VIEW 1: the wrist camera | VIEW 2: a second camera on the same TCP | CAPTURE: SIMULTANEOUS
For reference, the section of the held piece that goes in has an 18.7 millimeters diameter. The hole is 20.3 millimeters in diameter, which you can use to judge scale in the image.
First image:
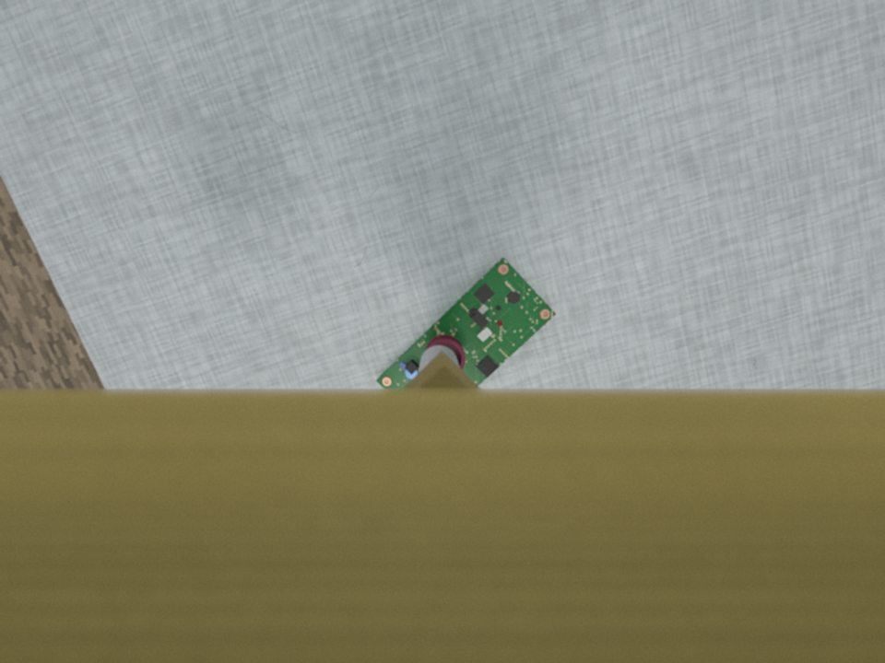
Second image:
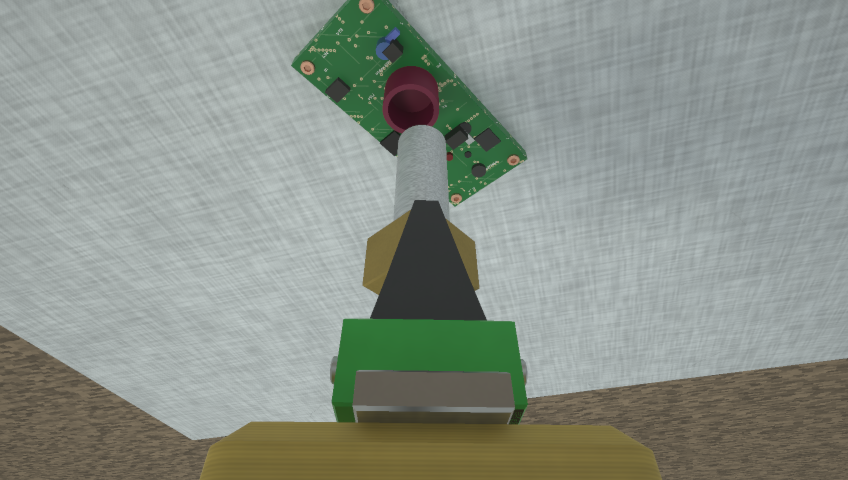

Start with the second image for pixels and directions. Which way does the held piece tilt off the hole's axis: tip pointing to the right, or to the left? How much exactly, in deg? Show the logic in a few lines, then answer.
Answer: Tip at x=422, y=143
30 mm back along its center line: x=421, y=195
If it were straight, that would be at x=421, y=192
The difference has a component of 0.1 px to the right
At about 2.87 px/mm, that's 0.1 / 2.87 = 0.0 mm
Its tail end leans asin(0.0 / 30) = 0° that way
Final answer: 0 deg

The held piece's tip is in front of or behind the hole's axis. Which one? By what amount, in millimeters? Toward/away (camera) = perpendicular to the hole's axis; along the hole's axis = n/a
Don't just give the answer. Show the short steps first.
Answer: The second image: tip at x=422, y=143, hole at x=410, y=110
The first image: tip at x=438, y=363, hole at x=444, y=359
Let g be the gap along the axis, d the offset away from the second image's camera, and s the offset to the right in the second image
s ≈ 4.9 mm
In the second image it looks 12.2 mm out along the axis: 0.5 g + 0.86 d - 0.02 s = 12.2
In the first image it looks -2.9 mm across the axis (right is positive): 1.0 d - 0.01 s = -2.9
Solving: g = 29.5 mm, d = -2.9 mm
Final answer: in front, 2.9 mm
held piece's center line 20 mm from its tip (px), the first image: x=439, y=374
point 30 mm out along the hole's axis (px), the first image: x=444, y=373
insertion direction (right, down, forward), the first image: [0.01, -0.14, 0.99]
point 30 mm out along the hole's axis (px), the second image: x=409, y=150
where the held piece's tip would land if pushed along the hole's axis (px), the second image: x=422, y=105
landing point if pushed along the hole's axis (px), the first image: x=439, y=351

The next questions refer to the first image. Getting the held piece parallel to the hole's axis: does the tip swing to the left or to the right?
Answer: right

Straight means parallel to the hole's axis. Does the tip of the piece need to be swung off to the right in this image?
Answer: Yes.

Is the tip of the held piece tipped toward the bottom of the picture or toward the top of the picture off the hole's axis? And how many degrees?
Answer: 0 deg
